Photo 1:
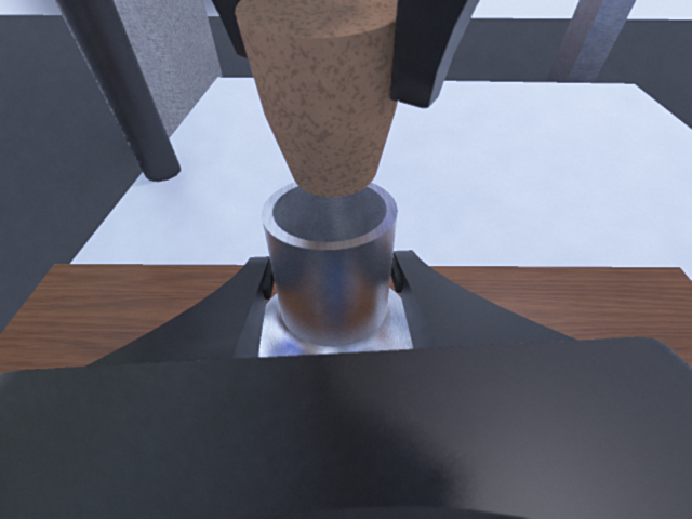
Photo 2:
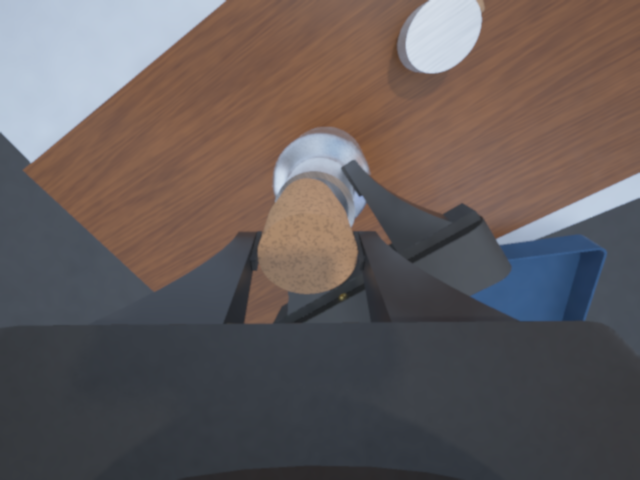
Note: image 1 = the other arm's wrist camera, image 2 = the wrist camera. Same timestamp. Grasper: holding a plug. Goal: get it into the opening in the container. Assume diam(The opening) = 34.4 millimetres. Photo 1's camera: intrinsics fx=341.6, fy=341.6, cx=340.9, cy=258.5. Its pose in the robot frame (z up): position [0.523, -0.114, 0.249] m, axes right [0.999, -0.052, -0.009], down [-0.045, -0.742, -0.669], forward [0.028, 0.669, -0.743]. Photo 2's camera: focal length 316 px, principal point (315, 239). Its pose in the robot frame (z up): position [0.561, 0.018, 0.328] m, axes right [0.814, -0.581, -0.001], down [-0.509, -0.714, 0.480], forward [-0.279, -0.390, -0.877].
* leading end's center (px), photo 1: (334, 167)
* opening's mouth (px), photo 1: (329, 207)
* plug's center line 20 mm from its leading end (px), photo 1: (330, 103)
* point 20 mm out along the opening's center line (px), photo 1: (326, 142)
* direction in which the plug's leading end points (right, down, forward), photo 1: [0.04, 0.60, 0.80]
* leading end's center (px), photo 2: (307, 203)
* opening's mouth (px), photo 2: (314, 211)
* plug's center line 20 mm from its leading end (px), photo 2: (307, 226)
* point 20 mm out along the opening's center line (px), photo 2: (310, 225)
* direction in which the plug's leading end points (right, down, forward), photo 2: [-0.02, -0.56, 0.83]
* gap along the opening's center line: 9 mm
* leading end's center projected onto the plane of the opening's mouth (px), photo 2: (309, 198)
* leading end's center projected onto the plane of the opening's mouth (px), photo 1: (335, 195)
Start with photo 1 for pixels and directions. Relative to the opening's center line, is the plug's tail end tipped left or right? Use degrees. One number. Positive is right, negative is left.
-2
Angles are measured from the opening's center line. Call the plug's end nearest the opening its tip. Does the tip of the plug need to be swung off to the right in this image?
No.
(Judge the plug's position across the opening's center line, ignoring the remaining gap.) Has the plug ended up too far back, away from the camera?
Yes
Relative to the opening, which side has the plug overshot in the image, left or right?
Right
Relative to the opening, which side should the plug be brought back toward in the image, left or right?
Left
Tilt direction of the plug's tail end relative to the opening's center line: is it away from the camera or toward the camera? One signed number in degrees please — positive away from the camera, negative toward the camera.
-12
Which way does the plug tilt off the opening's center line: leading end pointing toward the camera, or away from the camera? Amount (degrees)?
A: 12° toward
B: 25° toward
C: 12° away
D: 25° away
C
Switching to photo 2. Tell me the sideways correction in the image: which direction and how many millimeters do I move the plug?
Right, 4 mm
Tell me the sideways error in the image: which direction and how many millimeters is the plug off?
Left, 4 mm
